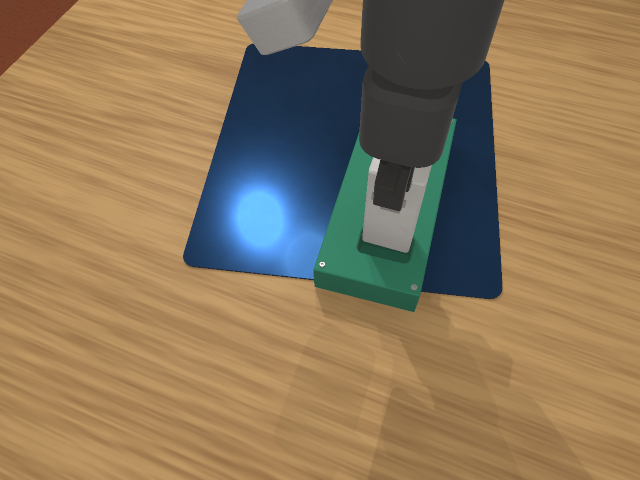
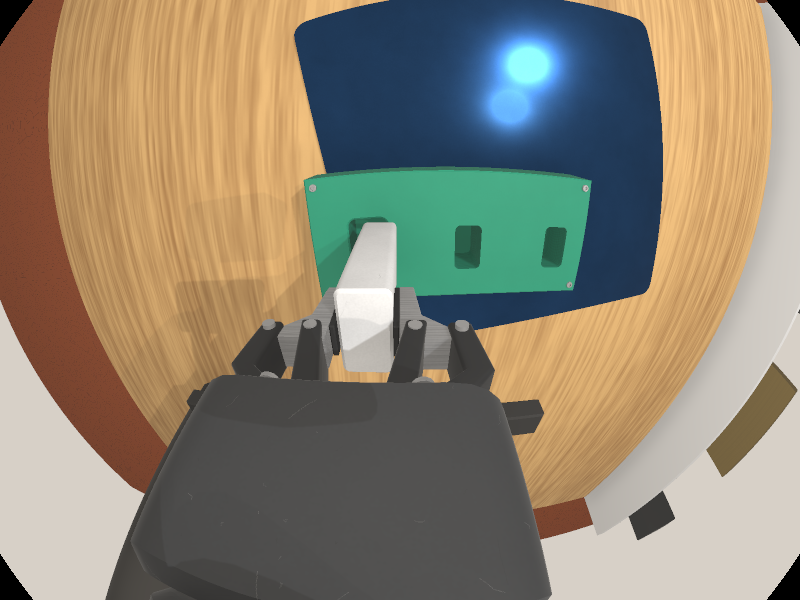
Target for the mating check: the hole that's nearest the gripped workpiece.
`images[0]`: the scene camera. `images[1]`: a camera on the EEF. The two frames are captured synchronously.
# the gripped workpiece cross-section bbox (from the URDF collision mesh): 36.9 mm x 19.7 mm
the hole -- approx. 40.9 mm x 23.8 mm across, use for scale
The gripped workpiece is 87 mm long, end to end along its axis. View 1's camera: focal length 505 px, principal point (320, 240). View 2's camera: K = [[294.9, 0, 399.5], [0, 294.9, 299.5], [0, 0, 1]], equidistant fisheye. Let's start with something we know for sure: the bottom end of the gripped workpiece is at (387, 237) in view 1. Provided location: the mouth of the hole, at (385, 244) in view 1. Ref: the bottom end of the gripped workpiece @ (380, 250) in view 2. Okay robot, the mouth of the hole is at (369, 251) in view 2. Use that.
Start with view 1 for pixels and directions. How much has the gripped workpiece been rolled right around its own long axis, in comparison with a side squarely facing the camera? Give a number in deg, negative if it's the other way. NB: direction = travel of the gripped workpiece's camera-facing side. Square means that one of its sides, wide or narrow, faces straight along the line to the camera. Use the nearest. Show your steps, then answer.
Across its tip, its midline runs from (366, 231) to (409, 243)
Square to the camera, that would run from (365, 233) to (409, 241)
So it's rolled about 6° left
=> -6

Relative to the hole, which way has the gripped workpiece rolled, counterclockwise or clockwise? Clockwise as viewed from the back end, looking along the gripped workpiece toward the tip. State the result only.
Clockwise

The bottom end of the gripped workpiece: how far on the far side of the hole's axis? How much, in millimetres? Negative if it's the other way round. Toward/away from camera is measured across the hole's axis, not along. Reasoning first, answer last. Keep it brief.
View 1: tip at (387, 237), hole at (385, 244)
View 2: tip at (380, 250), hole at (369, 251)
Let g be the gap along the axis, d the offset away from view 1's camera, and s the offset to the right in view 1
s ≈ 0.6 mm
In view 1 it looks 5.6 mm out along the axis: 0.51 g + 0.86 d = 5.6
In view 2 it looks -1.7 mm out along the axis: 0.36 g - 0.36 d + 0.86 s = -1.7
Solving: g = 0.2 mm, d = 6.4 mm
=> 6.4
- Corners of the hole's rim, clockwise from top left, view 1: (363, 225), (414, 237), (408, 263), (356, 250)
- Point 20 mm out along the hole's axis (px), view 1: (388, 230)
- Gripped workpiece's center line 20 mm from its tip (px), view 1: (390, 223)
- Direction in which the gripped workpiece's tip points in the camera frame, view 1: [0.02, 0.51, 0.86]
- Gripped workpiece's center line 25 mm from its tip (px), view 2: (377, 267)
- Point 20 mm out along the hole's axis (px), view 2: (366, 263)
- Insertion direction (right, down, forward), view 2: [0.00, -0.50, 0.87]
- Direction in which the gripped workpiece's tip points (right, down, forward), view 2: [0.00, -0.49, 0.87]
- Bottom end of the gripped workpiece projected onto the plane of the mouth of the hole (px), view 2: (380, 250)
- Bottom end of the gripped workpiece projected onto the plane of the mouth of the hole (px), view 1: (387, 237)
